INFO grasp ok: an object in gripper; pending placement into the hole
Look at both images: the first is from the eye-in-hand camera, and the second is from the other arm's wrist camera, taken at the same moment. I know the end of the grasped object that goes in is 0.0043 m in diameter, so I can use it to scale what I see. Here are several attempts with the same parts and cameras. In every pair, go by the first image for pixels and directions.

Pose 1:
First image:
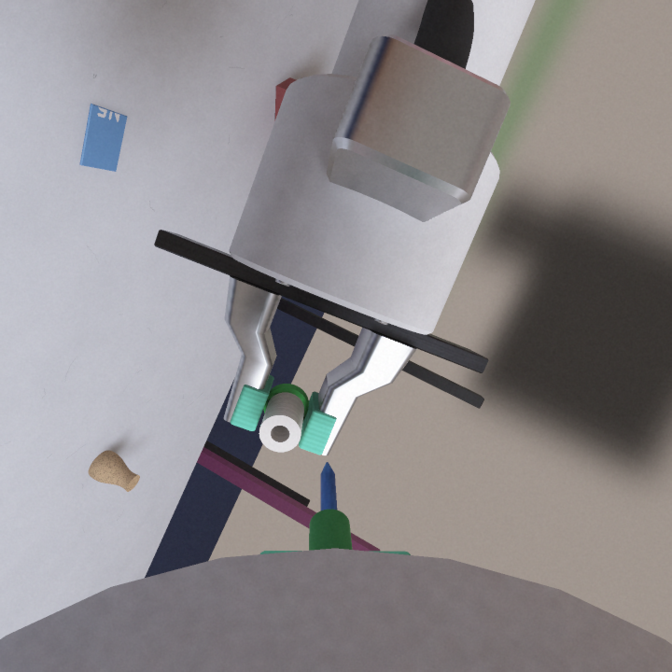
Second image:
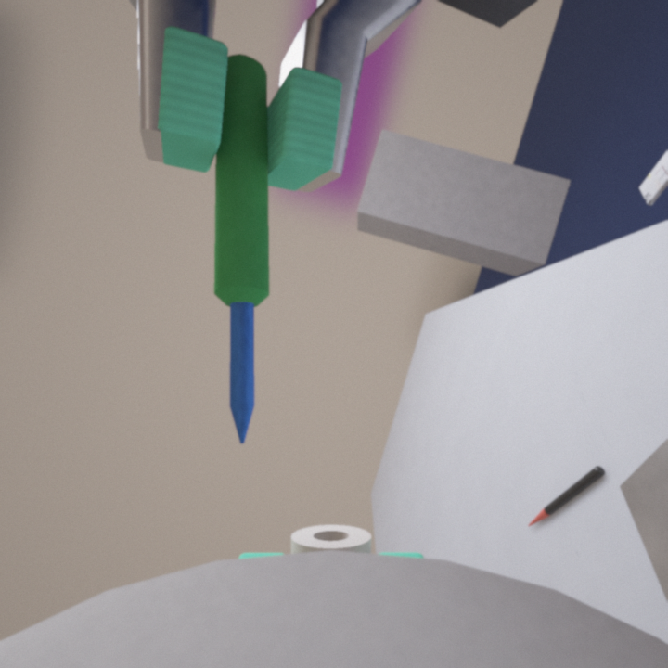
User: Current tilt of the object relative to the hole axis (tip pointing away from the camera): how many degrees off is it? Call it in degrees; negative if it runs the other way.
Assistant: 0

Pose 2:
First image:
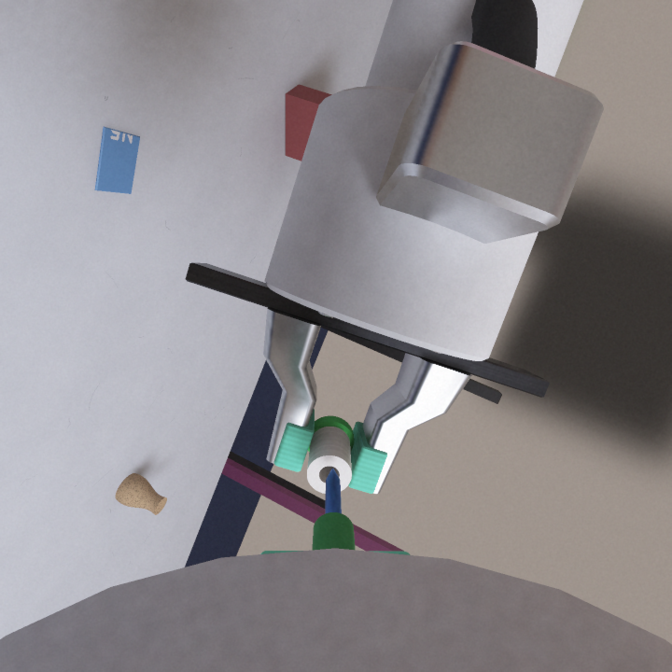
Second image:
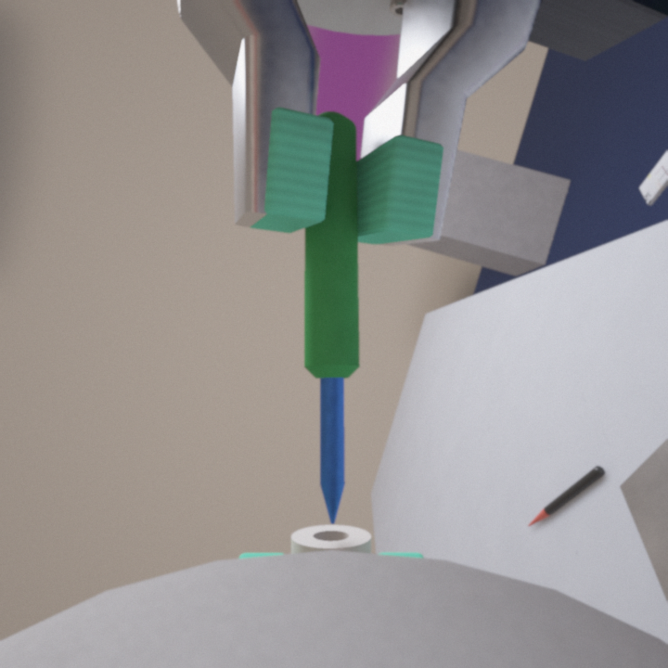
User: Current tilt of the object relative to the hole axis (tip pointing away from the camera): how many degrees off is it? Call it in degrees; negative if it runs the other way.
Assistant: 2

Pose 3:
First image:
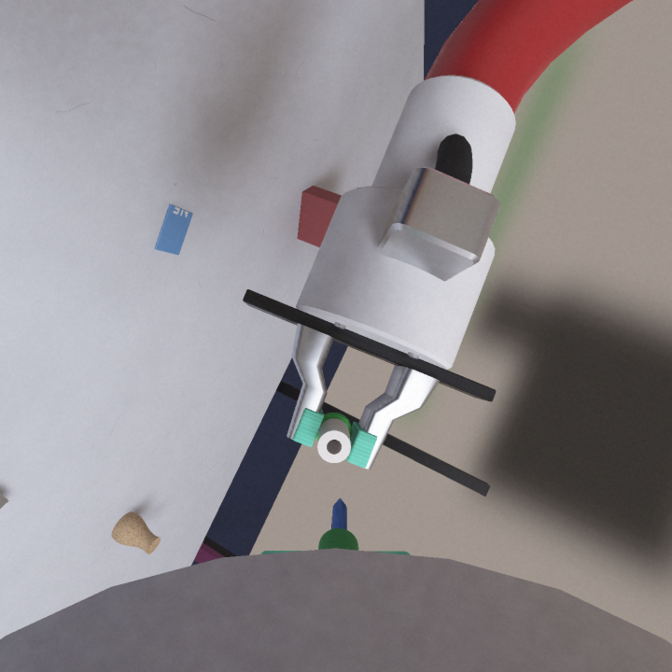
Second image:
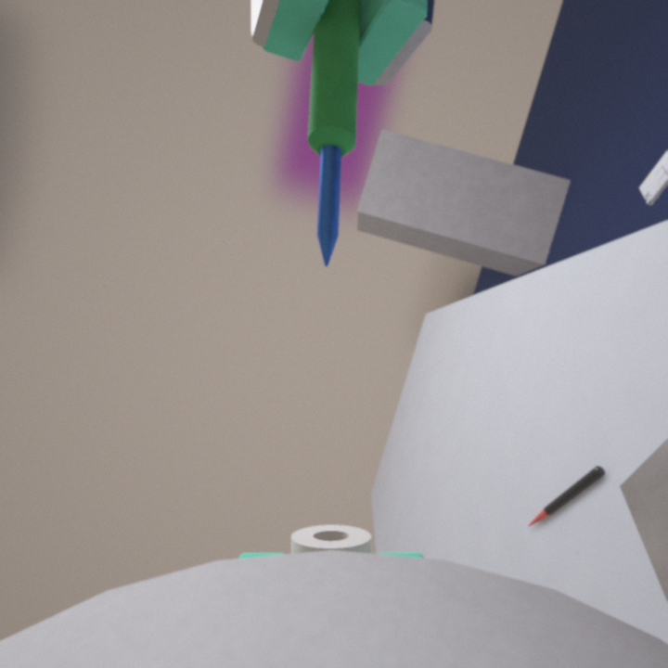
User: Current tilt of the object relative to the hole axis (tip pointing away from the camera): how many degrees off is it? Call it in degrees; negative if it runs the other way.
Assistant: 2
